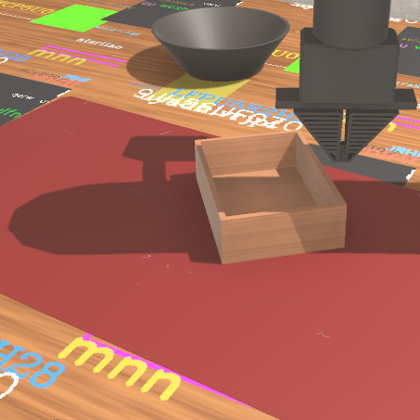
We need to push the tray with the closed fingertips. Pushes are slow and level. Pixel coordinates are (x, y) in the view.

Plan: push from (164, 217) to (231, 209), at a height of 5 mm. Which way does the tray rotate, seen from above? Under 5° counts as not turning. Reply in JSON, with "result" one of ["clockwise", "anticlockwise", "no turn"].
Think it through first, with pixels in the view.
In the view, it goes mostly right.
The center of mass is at (264, 196). Projected to the push's height, it's at (264, 205).
The push's line passes through the center of mass.
Pushing right, through the center of mass, slides it with almost no turn.
Answer: {"result": "no turn"}
